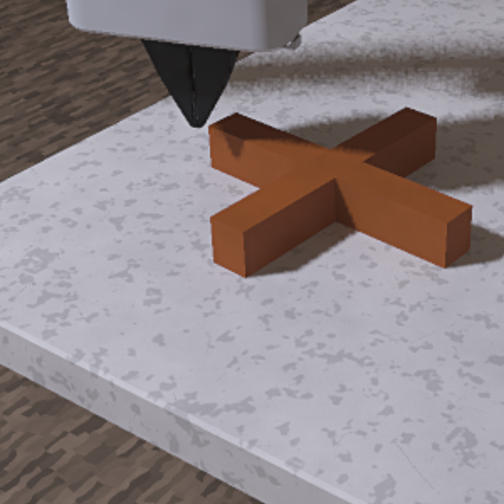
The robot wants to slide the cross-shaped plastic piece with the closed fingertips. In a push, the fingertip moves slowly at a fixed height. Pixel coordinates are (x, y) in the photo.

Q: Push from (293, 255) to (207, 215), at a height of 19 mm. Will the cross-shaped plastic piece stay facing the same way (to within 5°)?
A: No.
